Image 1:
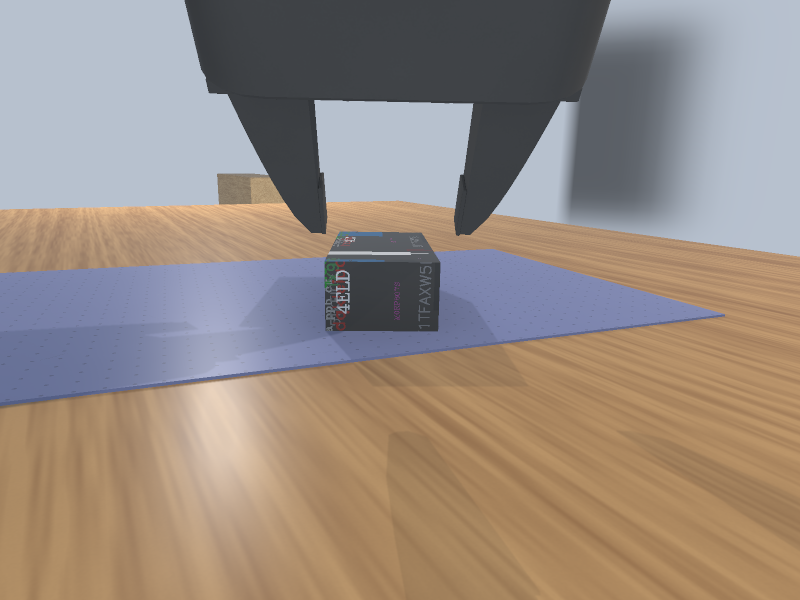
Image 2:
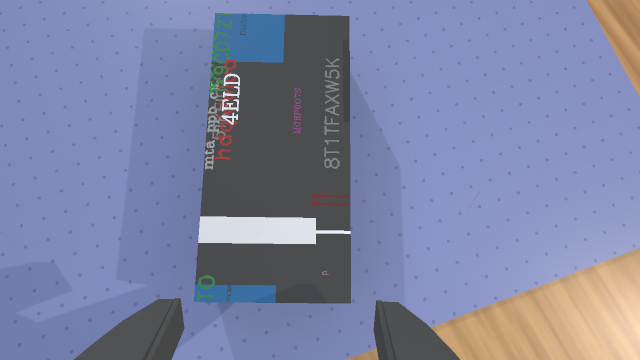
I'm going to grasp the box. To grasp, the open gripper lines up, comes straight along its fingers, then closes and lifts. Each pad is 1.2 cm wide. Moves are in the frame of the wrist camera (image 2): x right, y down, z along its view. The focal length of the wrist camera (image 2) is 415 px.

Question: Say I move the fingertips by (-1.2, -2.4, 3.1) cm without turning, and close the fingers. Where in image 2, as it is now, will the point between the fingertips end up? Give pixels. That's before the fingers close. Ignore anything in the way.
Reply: (256, 227)

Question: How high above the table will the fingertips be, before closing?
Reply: 2.7 cm

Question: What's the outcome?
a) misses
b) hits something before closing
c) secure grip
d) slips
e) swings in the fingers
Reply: b
